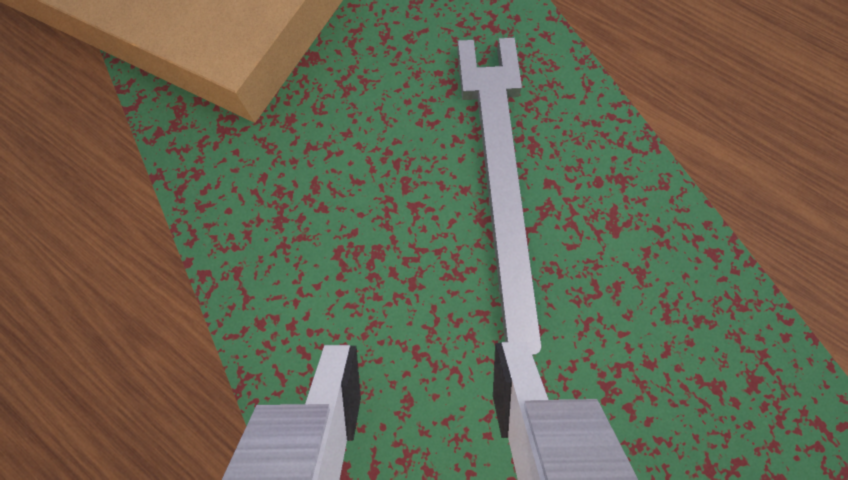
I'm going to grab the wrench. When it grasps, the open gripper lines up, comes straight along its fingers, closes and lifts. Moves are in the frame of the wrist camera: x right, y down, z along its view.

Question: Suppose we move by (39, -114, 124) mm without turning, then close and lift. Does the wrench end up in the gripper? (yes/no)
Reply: yes
